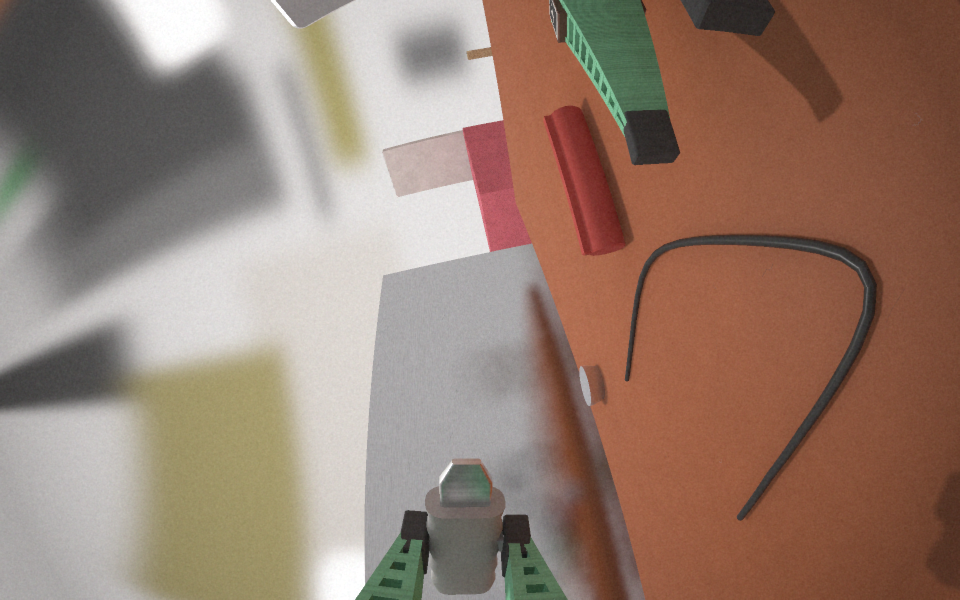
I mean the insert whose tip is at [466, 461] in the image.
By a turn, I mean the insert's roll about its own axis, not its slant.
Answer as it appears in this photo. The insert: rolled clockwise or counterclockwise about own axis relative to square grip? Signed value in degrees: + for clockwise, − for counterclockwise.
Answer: -4
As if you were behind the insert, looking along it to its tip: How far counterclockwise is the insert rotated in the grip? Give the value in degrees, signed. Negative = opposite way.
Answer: -4
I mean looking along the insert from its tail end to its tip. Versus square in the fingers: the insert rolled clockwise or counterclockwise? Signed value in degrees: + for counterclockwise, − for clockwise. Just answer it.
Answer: -4
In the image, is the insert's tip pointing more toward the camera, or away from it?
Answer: Toward
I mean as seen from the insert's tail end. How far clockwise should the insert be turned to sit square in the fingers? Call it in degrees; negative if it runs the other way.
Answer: -4
